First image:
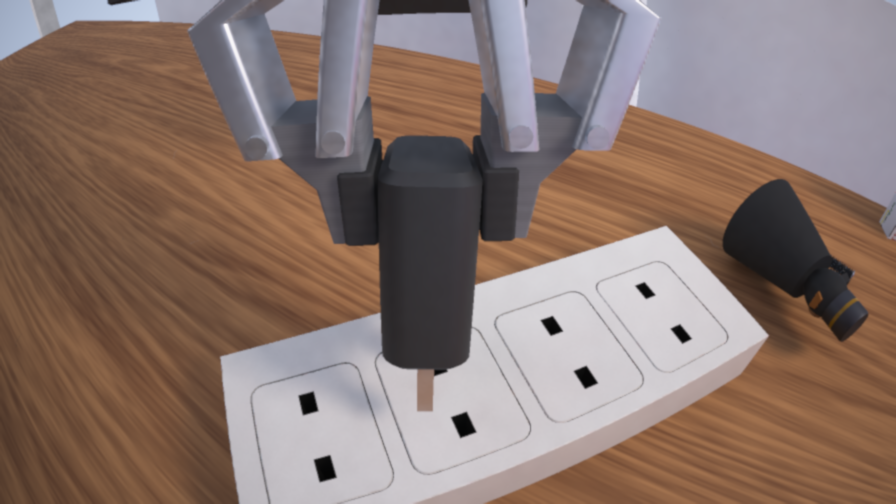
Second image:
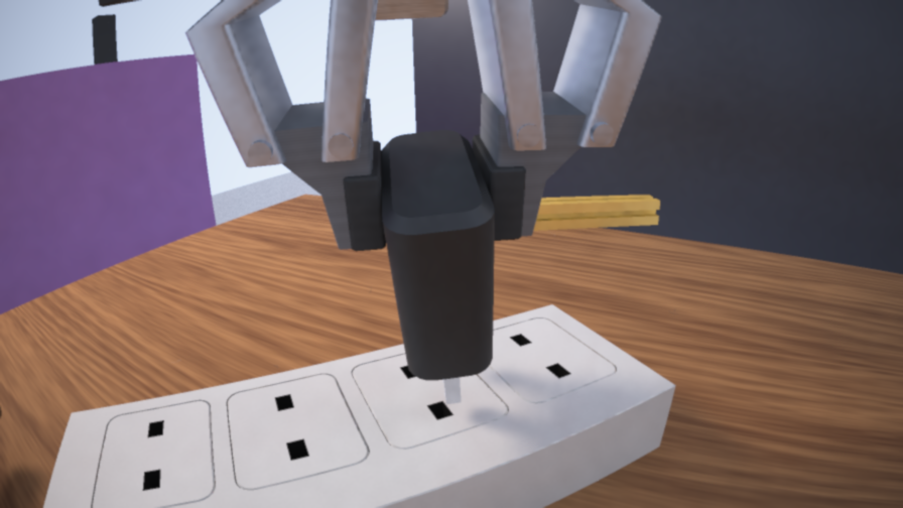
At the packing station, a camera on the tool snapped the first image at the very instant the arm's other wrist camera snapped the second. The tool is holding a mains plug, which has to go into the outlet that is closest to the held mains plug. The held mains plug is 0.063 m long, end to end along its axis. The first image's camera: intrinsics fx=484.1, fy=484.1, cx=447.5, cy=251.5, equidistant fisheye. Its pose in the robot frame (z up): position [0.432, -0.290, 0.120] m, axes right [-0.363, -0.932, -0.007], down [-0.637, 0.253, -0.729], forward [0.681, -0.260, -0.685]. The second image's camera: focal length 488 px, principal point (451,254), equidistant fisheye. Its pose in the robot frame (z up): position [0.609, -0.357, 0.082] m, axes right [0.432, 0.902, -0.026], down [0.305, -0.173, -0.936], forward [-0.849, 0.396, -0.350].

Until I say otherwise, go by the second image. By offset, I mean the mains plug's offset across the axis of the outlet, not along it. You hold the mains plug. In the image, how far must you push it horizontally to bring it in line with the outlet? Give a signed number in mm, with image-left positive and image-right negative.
+7 mm
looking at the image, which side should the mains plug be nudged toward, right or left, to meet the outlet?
left
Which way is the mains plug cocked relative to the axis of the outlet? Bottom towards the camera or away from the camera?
away
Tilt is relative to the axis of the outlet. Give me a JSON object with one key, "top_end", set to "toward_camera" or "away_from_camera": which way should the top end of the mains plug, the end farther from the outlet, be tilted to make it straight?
{"top_end": "away_from_camera"}
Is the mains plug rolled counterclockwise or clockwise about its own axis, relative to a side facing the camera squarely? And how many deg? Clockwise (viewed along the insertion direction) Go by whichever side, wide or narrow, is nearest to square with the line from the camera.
3 degrees counterclockwise
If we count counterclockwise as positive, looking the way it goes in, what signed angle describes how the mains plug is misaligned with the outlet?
-19°
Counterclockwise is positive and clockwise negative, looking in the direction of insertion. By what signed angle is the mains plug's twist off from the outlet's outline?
-19°
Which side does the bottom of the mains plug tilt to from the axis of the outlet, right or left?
right
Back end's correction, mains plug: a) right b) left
a
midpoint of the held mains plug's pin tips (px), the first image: (424,377)
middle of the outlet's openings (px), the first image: (449,393)
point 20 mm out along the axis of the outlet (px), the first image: (449,355)
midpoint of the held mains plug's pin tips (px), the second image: (447,364)
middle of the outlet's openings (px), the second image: (424,389)
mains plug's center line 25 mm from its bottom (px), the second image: (441,302)
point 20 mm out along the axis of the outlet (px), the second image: (420,331)
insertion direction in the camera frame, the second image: [0.03, 0.94, 0.35]
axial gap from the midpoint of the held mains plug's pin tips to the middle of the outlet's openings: 9 mm
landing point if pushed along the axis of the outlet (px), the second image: (448,388)
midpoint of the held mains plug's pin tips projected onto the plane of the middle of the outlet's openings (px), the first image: (425,393)
